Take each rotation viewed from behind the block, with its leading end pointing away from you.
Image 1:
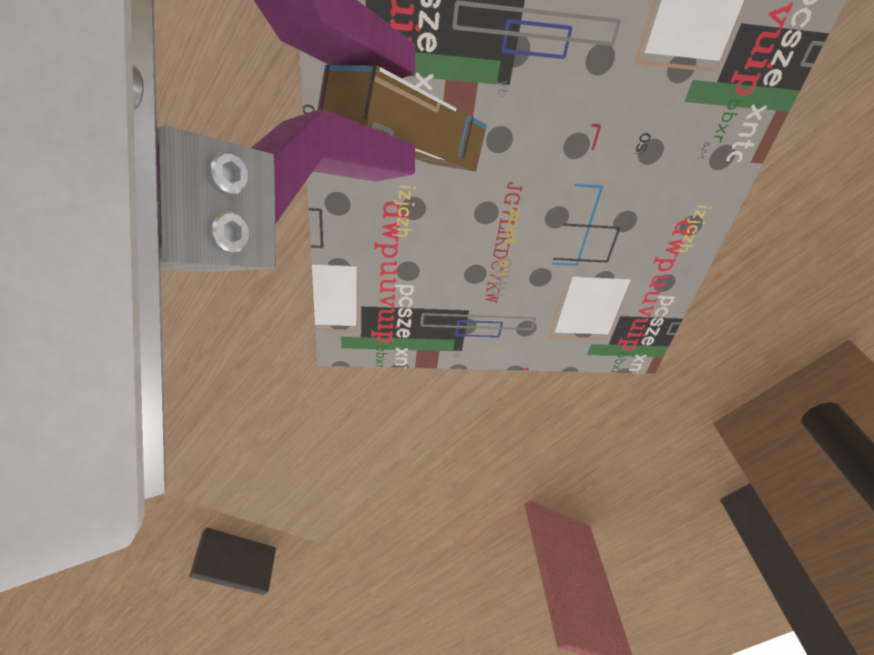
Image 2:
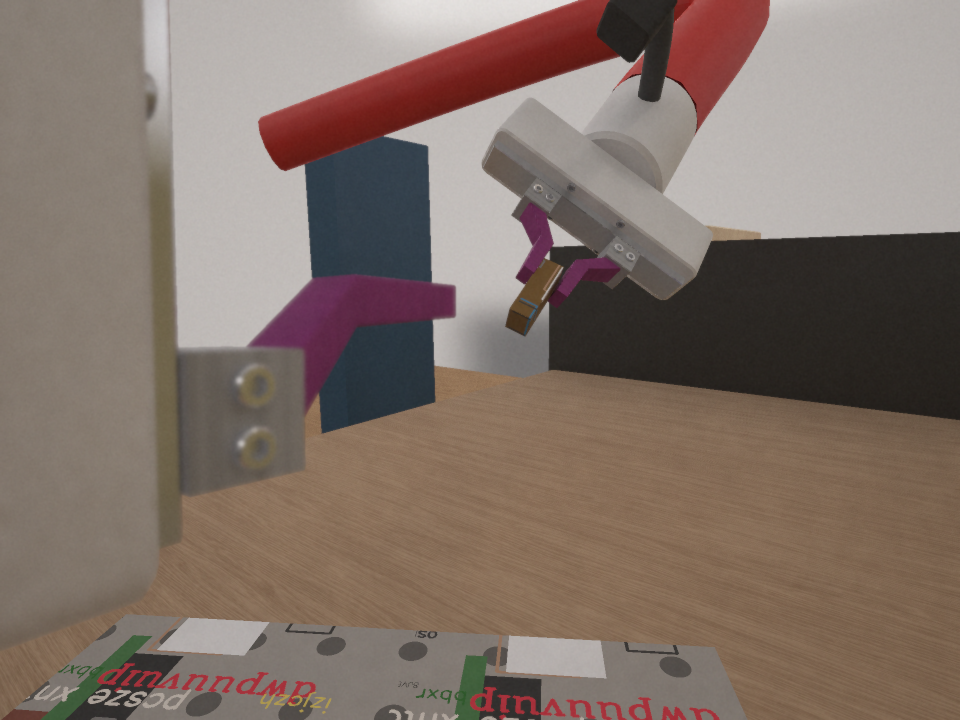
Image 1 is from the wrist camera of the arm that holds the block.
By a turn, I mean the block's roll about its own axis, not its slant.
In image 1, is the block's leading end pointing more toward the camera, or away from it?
Away
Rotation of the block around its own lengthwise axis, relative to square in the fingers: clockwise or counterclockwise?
Clockwise
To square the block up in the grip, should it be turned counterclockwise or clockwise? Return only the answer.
Counterclockwise
